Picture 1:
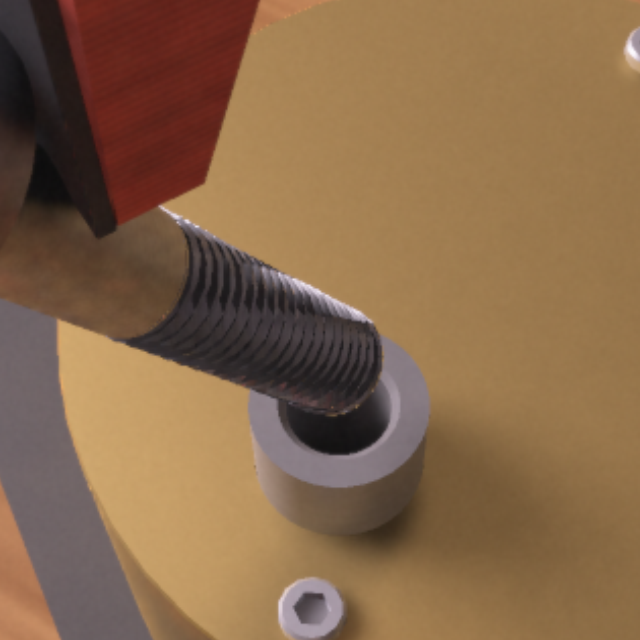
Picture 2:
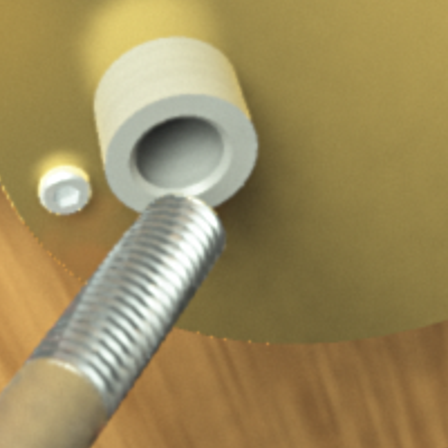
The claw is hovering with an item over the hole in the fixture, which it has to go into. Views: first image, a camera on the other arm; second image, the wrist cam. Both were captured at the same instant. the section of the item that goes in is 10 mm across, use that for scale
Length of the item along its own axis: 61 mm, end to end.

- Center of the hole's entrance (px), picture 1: (339, 403)
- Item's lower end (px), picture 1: (336, 362)
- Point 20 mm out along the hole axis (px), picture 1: (338, 295)
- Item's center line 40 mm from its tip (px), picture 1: (46, 233)
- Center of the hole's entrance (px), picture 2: (180, 158)
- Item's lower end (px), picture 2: (184, 230)
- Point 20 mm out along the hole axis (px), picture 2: (209, 271)
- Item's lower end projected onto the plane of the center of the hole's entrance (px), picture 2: (169, 168)
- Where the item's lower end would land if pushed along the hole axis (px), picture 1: (337, 420)

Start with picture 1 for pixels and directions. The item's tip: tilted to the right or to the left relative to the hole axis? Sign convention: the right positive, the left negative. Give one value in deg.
27

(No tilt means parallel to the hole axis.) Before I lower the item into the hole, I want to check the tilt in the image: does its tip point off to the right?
Yes

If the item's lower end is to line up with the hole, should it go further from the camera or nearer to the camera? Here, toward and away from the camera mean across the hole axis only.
Further

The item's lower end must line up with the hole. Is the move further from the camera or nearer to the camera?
Further

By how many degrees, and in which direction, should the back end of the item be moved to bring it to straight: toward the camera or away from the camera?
15°, away from the camera

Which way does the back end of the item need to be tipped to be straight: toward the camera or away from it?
The back end needs to be tipped away from the camera.
